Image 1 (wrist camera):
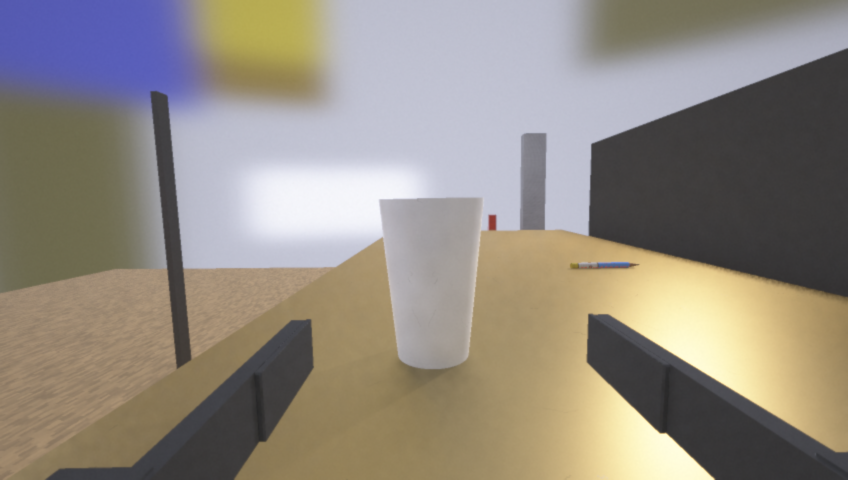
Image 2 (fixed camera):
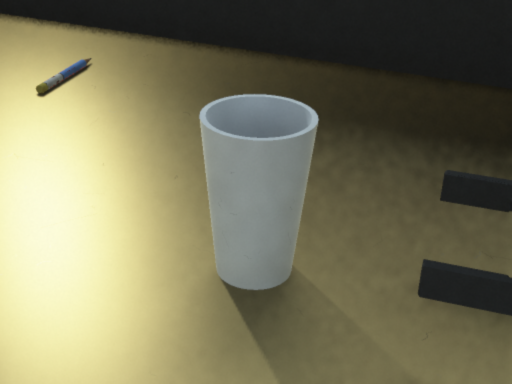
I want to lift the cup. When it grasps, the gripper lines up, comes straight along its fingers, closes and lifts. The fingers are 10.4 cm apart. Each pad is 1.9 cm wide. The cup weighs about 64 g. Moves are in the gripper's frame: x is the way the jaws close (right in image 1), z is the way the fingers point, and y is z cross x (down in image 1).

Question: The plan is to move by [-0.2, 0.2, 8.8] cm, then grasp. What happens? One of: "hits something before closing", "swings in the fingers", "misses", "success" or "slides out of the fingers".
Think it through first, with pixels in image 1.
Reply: Open fingertips: [352, 290] and [519, 287]
Their height above the table: 5.0 cm
Way in: clear.
The fingers overlap it by 1.0 cm from their tips.
They meet a corner or a slope.
That's too steep for friction to hold.
Answer: slides out of the fingers

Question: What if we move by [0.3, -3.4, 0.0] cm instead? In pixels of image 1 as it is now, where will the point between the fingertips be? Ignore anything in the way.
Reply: [457, 252]

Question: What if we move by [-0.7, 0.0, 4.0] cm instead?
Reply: [429, 309]

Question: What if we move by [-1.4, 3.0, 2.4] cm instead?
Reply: [416, 383]

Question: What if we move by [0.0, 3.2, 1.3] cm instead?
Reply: [447, 400]

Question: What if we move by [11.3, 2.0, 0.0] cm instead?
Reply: [741, 384]

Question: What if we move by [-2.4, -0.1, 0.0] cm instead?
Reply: [387, 339]

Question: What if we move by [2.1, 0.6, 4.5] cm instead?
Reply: [484, 318]
